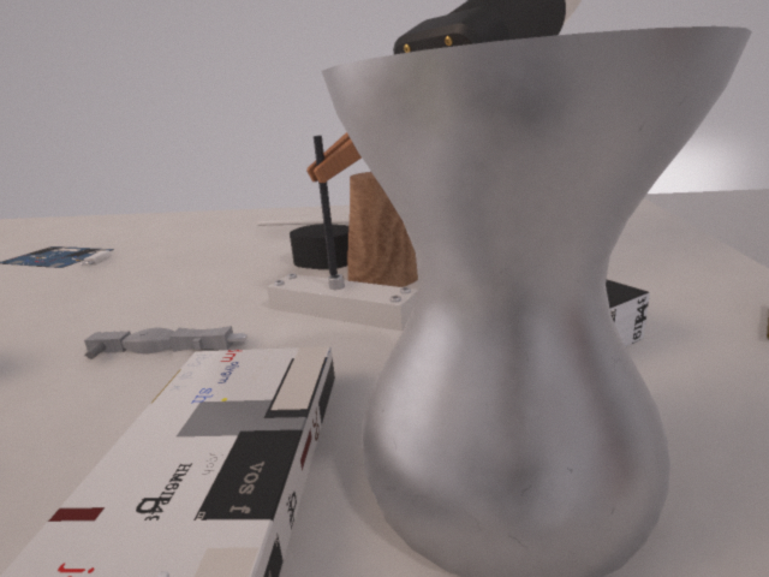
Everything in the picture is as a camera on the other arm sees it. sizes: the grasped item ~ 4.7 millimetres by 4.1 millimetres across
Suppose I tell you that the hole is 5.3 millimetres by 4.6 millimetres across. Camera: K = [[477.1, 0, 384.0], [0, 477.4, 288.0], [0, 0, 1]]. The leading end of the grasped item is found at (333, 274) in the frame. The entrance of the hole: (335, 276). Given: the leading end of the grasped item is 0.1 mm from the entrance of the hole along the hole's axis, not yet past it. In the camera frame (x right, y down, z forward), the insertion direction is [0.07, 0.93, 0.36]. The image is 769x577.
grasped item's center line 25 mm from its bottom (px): (328, 232)
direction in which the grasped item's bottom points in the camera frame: [0.07, 0.93, 0.36]
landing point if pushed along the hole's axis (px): (333, 274)
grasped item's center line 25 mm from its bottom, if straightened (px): (328, 232)
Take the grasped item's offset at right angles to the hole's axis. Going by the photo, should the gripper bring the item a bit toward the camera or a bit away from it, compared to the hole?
A bit toward the camera, 3.4 mm.
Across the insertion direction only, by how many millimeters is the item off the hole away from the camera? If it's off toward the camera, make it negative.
+3.4 mm
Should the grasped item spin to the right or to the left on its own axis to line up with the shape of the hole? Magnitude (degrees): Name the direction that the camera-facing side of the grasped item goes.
Unclear from this view: probably between 8° left and 61° right. A closer look or another angle would help.
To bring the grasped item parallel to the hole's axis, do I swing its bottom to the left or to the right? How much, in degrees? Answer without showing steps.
0°
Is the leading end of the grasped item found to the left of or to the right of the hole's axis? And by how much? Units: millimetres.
1.1 mm left
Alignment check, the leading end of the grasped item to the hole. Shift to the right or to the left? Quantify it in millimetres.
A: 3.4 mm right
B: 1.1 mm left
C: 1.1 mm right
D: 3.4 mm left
C
